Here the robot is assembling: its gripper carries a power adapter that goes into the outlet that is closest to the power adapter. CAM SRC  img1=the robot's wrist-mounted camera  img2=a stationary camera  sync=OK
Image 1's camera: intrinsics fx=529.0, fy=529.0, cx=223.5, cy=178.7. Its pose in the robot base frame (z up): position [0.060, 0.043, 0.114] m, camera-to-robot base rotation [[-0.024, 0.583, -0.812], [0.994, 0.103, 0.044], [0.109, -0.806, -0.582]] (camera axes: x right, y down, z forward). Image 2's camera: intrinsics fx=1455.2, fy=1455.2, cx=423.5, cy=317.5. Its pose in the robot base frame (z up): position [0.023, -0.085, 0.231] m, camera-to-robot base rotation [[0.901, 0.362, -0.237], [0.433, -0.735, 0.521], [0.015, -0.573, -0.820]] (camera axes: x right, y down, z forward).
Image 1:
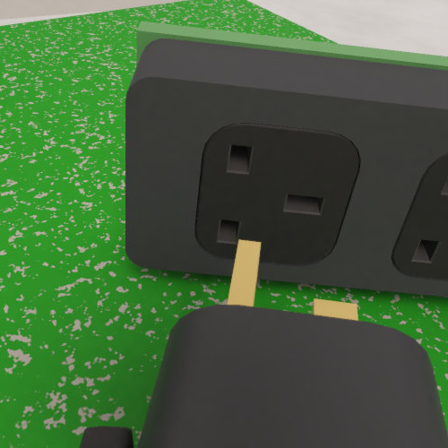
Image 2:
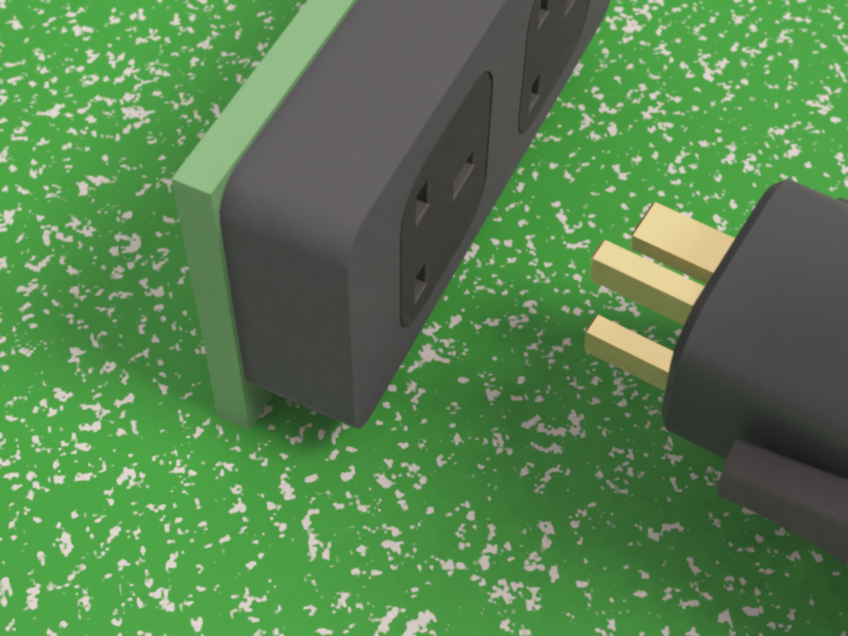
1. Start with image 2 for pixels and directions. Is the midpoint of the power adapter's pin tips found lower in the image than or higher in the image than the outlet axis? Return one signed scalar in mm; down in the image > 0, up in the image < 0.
-2.0
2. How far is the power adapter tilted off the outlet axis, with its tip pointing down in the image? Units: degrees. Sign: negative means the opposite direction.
-4
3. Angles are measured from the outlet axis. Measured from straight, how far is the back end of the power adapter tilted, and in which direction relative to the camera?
6°, toward the camera
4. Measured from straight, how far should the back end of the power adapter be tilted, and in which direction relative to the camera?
6°, away from the camera
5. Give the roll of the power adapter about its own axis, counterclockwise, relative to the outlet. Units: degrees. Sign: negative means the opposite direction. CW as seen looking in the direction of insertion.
+4
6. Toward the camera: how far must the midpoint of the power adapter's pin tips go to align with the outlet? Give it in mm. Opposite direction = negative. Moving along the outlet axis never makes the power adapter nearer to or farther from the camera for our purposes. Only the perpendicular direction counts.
+1.5
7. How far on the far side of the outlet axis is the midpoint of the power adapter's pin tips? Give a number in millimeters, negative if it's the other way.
+1.5
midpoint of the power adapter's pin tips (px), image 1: (294, 301)
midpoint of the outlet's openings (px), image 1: (273, 201)
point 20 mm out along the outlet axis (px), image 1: (278, 260)
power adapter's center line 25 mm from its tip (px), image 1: (289, 420)
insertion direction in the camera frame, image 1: [0.02, -0.58, 0.81]
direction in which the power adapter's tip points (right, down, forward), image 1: [0.14, -0.54, 0.83]
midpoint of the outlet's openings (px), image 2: (446, 203)
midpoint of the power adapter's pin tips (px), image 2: (619, 255)
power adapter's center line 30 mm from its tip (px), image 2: (784, 333)
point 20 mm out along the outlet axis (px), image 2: (553, 243)
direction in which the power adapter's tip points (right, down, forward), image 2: [-0.84, -0.43, 0.32]
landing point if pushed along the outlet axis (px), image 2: (452, 192)
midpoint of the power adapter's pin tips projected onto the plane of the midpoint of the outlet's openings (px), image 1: (283, 202)
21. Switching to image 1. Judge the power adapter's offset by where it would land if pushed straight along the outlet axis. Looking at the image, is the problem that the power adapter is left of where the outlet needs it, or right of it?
It's right of it.
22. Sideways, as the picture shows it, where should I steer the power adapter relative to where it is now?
Further left
